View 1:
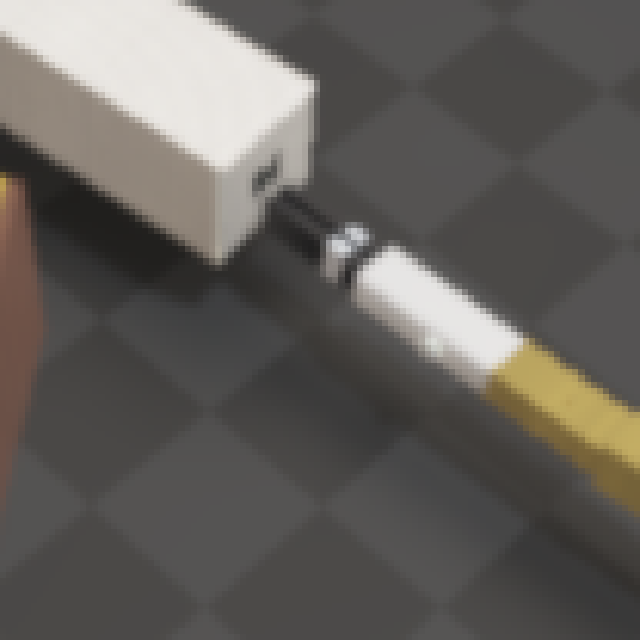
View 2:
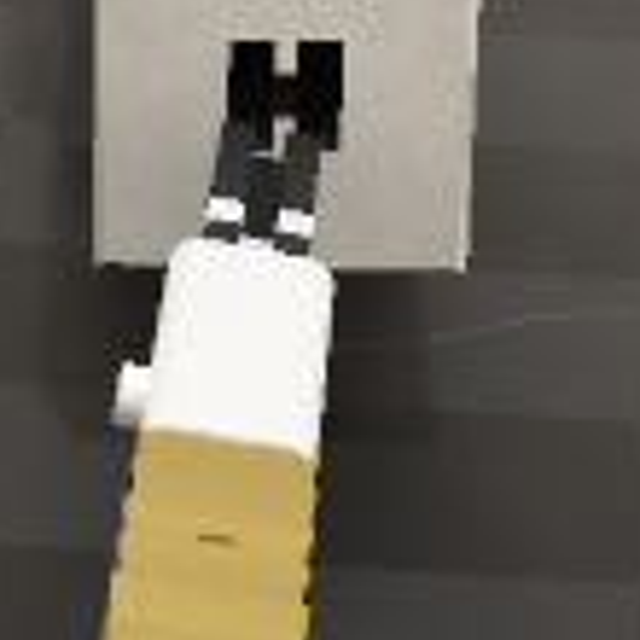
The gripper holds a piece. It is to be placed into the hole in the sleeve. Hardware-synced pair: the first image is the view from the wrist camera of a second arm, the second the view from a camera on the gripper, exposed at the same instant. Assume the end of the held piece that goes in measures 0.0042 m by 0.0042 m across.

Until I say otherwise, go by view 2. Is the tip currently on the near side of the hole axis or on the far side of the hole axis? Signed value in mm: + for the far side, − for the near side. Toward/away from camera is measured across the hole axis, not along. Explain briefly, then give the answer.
View 2: tip at (264, 170), hole at (285, 96)
View 1: tip at (272, 202), hole at (267, 174)
Let g be the gap along the axis, d the offset away from view 2's camera, and s the offset to the right in view 2
s ≈ -1.0 mm
In view 2 it looks 3.0 mm out along the axis: 0.34 g + 0.94 d + 0.01 s = 3.0
In view 1 it looks 2.1 mm out along the axis: 0.92 g + 0.33 d + 0.19 s = 2.1
Solving: g = 1.5 mm, d = 2.6 mm
=> 2.6
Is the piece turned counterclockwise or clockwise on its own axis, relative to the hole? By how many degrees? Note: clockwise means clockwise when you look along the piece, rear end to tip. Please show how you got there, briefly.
Across its tip, its midline runs from (222, 162) to (306, 178)
Matched to the hole, that would run from (221, 168) to (307, 172)
So it's rolled about 9° clockwise
=> Clockwise, 9 degrees
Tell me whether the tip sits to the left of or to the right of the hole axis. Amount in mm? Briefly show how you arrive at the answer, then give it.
Tip at (264, 170), hole at (285, 96)
Gap along the axis ≈ 1.5 mm
Pushed straight in, it lands at (264, 158)
Its miss has a component of 23.7 px left
Scale that way ≈ 23.79 px/mm
Offset = 23.7 / 23.79 = 1.0 mm
=> Left, 1.0 mm
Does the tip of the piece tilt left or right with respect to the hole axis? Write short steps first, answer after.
Tip at (264, 170)
30 mm back along its center line: (224, 462)
If it were straight, that would be at (276, 461)
The difference has a component of 51.7 px left
At about 27.29 px/mm, that's 51.7 / 27.29 = 1.9 mm
Its rear end leans asin(1.9 / 30) = 4° that way, so its tip points right
=> Right
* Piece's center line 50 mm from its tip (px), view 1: (636, 462)
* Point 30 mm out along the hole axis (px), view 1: (490, 314)
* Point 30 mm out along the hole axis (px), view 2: (299, 376)
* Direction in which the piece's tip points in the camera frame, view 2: [0.05, -0.50, 0.87]
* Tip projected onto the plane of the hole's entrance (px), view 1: (261, 195)
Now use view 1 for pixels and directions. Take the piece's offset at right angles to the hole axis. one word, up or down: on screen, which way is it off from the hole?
down
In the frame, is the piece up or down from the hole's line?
It's down from the line in the frame.
